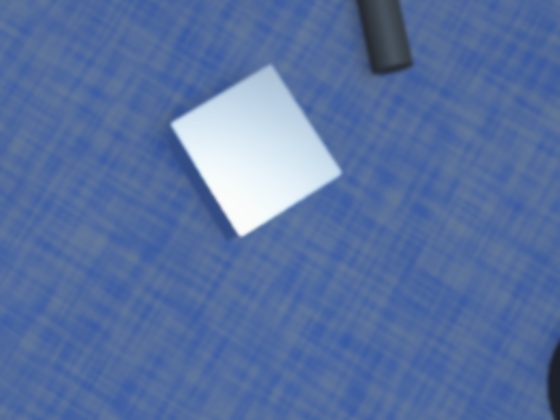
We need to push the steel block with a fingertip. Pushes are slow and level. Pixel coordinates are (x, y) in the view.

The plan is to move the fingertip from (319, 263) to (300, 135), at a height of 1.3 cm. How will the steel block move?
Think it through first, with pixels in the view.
In the view, it goes mostly up.
The center of mass is at (247, 158). Projected to the push's height, it's at (243, 162).
The push's line passes right of the center of mass.
Pushing up, right of the center of mass, turns it counterclockwise.
Answer: It slides, and turns counterclockwise by about 45° (seen from above).
